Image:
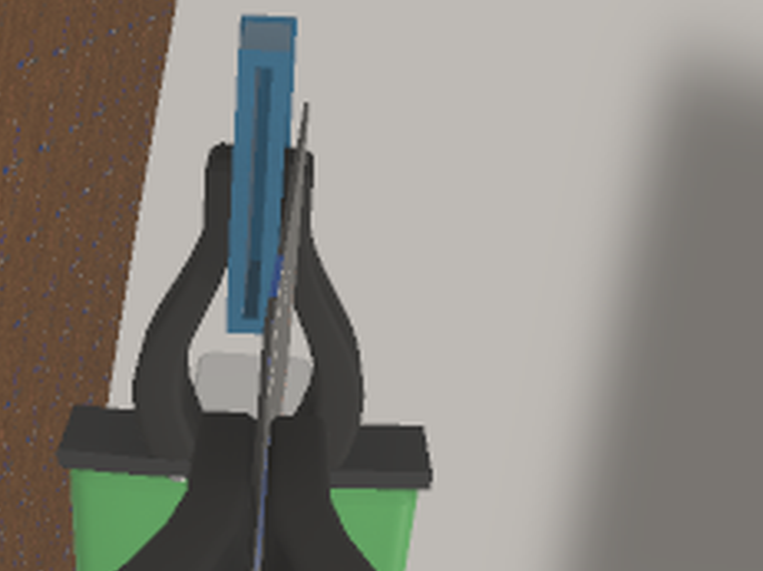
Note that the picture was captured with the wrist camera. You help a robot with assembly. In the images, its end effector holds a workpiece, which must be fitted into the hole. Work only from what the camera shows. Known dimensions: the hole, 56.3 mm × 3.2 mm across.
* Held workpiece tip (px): (296, 239)
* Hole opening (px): (256, 198)
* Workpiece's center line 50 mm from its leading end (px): (276, 373)
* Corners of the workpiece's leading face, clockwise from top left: (304, 109), (309, 109), (288, 356), (284, 356)
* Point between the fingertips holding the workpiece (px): (260, 463)
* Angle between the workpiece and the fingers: 4°
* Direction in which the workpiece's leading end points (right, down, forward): [0.08, -0.23, 0.97]
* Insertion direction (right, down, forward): [0.02, -0.20, 0.98]
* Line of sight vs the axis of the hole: 19°
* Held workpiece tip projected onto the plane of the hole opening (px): (296, 199)
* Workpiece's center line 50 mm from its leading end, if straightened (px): (296, 364)
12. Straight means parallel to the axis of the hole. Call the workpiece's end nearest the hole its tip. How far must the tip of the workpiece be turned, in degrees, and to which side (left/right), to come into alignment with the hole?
3 degrees, left
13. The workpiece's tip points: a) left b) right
b
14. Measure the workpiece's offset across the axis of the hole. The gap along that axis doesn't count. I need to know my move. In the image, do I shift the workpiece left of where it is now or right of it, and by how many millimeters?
Left of it, 8 mm
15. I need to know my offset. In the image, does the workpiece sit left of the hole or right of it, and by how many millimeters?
Right of it, 8 mm
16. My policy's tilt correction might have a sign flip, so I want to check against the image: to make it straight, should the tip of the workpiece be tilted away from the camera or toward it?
The tip should be tilted away from the camera.
